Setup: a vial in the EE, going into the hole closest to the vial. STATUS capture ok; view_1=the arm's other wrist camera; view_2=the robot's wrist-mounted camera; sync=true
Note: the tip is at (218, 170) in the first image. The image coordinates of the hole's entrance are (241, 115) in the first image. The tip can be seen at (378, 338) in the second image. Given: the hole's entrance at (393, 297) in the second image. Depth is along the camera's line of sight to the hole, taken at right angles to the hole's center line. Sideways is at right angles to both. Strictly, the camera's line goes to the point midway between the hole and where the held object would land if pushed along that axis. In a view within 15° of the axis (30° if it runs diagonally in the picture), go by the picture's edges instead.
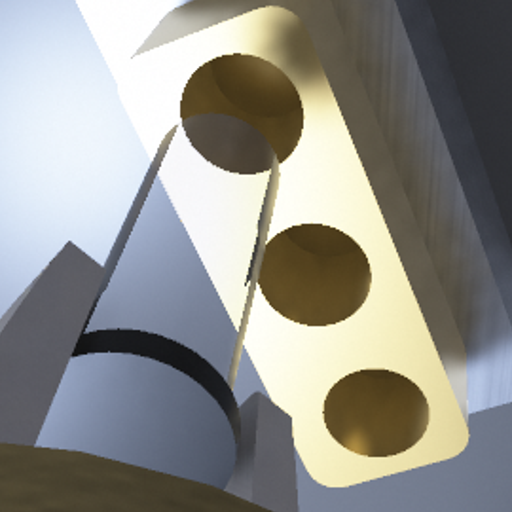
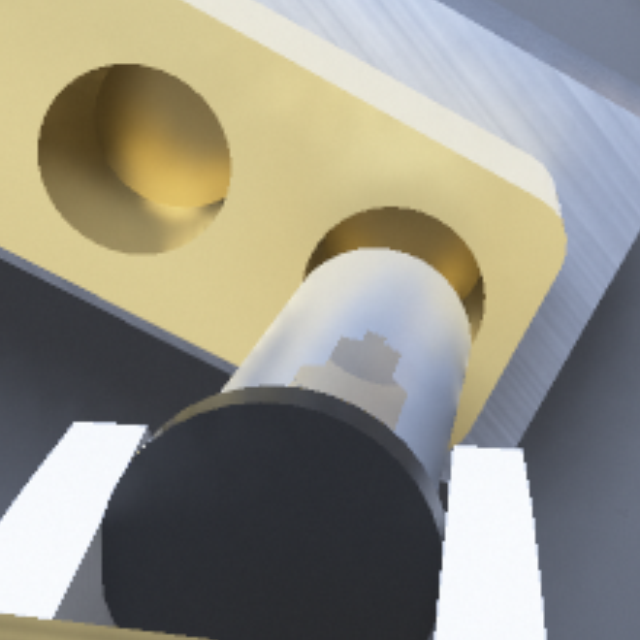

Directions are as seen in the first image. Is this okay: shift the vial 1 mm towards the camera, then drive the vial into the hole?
No. Tilt the vial's back end 2.4 degrees left and 2.0 degrees towards the camera, pivoting on its tip. Then make that move, and slide it straight in.
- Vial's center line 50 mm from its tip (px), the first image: (171, 309)
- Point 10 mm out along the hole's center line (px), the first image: (234, 132)
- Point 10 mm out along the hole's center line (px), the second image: (390, 314)
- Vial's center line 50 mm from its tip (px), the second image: (326, 452)
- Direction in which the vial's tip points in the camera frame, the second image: [-0.03, -0.33, 0.94]
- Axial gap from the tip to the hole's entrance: 28 mm
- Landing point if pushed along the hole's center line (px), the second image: (389, 290)
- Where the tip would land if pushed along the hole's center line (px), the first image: (240, 121)
